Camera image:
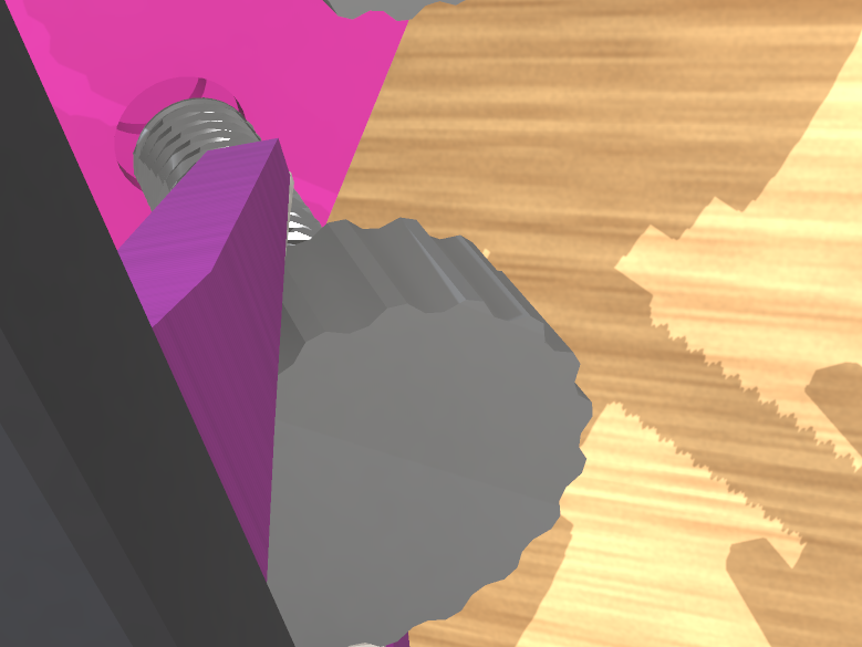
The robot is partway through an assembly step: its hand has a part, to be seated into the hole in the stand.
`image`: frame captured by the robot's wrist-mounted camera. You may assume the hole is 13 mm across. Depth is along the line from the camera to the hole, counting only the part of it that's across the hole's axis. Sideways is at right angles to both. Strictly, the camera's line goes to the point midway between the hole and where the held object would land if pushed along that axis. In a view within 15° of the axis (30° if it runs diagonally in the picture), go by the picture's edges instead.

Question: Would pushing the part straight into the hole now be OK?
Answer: Yes. It's lined up and straight, so slide it straight in.
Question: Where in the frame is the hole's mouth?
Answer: [182, 139]
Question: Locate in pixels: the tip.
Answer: [194, 152]
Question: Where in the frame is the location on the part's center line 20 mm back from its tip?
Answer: [257, 260]
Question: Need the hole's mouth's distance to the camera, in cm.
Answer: 11.8 cm
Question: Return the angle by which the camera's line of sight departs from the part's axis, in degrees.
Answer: 30
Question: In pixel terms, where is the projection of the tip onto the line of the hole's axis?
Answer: [190, 154]
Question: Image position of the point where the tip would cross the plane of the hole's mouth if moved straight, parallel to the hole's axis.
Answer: [185, 137]
